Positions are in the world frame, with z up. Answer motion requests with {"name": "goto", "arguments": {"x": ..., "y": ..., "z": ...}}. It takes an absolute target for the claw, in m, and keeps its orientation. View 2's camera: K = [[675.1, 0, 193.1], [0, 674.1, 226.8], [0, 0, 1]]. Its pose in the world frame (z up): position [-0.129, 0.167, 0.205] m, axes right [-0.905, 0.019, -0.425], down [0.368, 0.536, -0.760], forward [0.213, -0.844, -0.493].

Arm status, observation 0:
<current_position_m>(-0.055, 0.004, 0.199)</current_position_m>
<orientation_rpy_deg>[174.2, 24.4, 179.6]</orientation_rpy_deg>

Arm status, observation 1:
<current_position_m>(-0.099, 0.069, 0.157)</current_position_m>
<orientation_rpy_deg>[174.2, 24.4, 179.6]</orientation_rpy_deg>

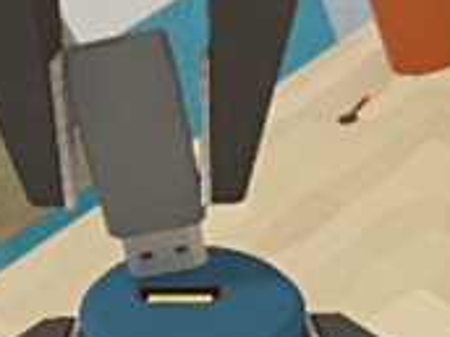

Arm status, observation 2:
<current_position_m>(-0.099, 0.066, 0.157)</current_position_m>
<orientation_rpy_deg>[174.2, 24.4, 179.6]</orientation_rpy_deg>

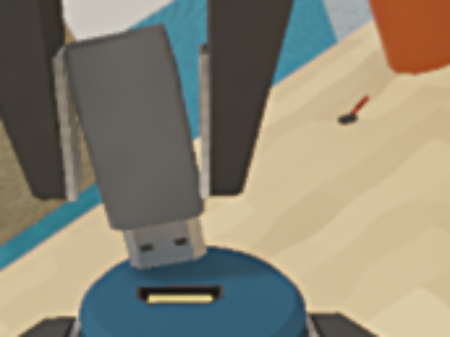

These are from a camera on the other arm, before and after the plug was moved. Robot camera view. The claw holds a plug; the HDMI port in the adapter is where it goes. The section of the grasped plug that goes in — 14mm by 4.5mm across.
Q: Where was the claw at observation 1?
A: (-0.099, 0.069, 0.157)

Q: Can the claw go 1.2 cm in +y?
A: {"name": "goto", "arguments": {"x": -0.099, "y": 0.078, "z": 0.157}}
